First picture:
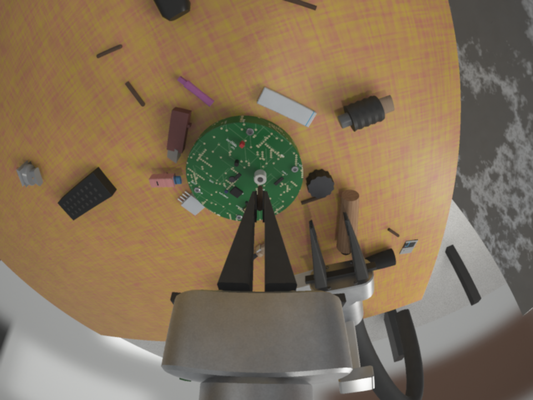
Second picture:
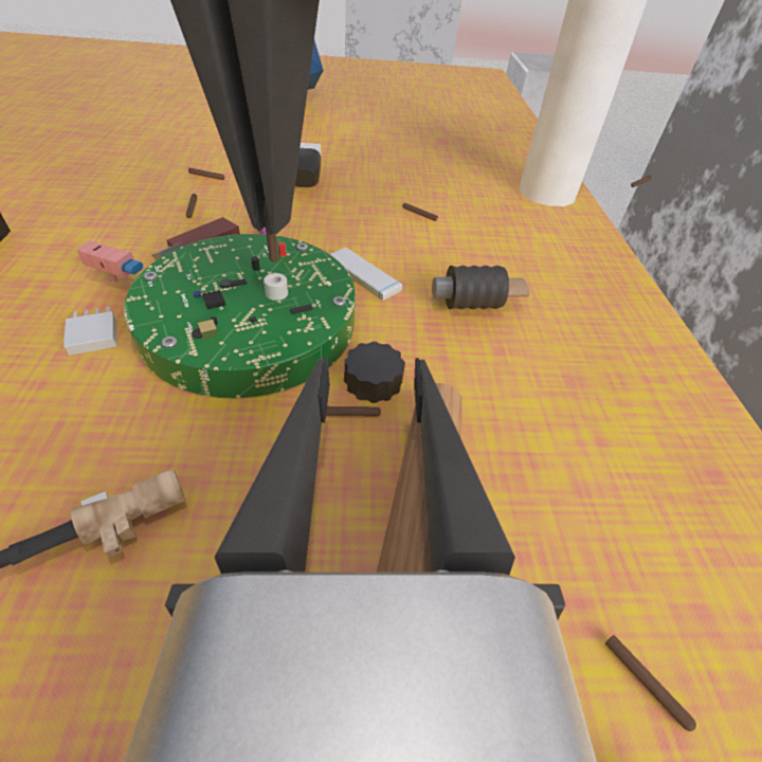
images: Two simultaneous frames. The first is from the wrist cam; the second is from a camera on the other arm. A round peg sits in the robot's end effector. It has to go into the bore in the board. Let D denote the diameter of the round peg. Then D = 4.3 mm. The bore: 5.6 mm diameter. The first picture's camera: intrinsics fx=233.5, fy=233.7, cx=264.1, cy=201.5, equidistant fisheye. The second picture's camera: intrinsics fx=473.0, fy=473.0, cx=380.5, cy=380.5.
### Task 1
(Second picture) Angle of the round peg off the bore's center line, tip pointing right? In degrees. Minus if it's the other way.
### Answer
0
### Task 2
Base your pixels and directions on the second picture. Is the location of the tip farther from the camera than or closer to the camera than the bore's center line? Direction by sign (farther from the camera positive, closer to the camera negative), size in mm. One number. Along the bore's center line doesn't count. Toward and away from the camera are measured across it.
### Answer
0.0
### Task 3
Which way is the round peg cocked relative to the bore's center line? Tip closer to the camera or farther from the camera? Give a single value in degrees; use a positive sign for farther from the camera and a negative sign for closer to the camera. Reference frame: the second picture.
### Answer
0
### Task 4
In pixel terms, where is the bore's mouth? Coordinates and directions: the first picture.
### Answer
(260, 179)
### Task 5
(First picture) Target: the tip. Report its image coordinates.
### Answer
(260, 186)
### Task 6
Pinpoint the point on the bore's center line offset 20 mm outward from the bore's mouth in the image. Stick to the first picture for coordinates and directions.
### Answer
(259, 193)
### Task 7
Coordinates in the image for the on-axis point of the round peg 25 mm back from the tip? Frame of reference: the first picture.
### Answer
(259, 204)
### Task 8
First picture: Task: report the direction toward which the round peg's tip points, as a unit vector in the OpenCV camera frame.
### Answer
[0.00, -0.64, 0.77]
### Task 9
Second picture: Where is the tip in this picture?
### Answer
(273, 261)
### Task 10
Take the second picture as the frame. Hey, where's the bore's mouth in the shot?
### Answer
(275, 279)
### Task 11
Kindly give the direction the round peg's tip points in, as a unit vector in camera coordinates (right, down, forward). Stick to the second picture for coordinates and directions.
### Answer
[-0.07, 0.68, 0.73]
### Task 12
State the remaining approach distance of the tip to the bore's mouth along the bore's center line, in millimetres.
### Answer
10.3 mm
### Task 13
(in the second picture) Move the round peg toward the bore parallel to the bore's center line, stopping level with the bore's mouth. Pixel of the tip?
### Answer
(275, 279)
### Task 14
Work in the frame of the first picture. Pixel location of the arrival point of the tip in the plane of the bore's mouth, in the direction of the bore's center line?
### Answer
(260, 179)
